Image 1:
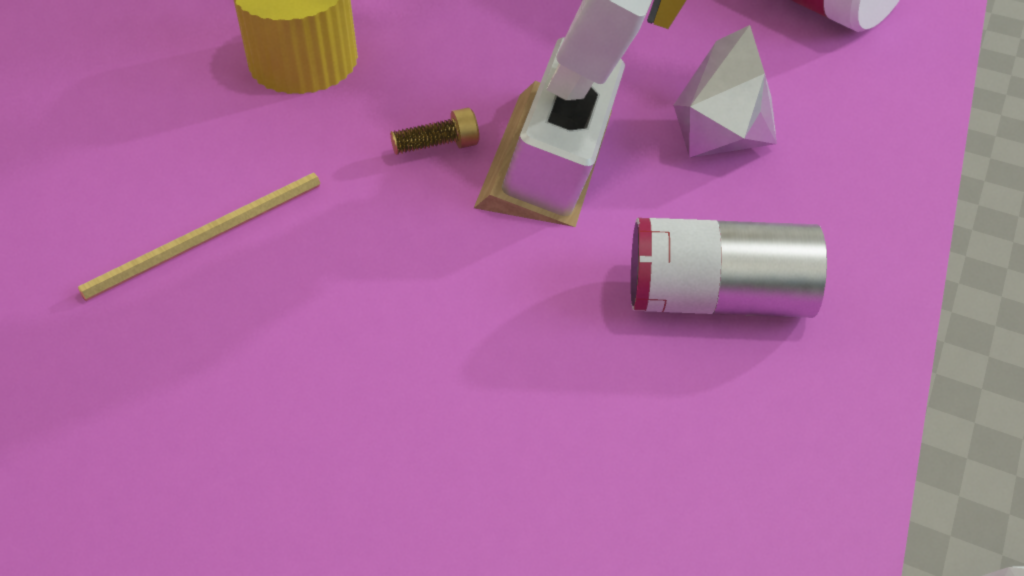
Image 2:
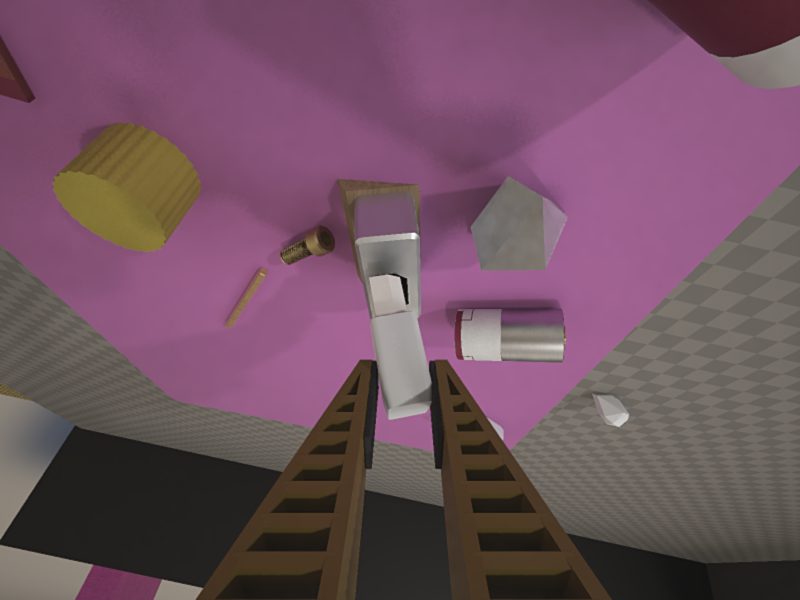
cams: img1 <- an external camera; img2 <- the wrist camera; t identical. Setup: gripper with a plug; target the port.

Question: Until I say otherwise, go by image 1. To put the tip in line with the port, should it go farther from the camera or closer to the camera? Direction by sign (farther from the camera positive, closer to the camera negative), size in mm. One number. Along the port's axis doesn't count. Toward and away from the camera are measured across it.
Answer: -9.0

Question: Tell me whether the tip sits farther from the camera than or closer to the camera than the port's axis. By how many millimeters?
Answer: Farther, 9.0 mm

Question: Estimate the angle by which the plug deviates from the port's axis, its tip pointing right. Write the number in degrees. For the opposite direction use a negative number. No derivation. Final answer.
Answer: -6.3

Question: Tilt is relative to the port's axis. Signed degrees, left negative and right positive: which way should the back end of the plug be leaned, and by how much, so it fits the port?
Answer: -6.3°

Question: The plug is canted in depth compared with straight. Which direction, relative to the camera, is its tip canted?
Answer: Away from the camera

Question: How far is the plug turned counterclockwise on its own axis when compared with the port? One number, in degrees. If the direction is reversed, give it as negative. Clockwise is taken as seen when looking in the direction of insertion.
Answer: -3.0
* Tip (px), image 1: (575, 70)
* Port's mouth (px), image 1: (574, 104)
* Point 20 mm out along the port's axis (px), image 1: (594, 53)
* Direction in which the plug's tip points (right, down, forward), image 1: [-0.28, 0.38, 0.88]
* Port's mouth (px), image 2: (393, 292)
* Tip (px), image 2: (384, 289)
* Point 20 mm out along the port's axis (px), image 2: (397, 334)
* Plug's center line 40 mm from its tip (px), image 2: (405, 391)
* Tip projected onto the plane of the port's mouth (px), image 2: (384, 279)
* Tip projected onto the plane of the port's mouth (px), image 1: (571, 82)

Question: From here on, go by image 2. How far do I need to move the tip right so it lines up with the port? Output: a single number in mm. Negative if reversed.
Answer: 3.5
